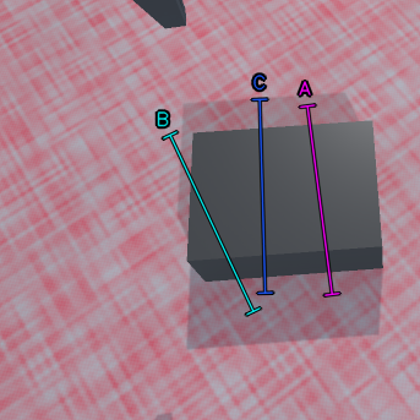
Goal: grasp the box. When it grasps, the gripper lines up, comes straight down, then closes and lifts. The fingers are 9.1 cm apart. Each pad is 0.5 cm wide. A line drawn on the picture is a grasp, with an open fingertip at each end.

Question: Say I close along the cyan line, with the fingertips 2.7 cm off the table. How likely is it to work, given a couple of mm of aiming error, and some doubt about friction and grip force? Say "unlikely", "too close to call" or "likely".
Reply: unlikely
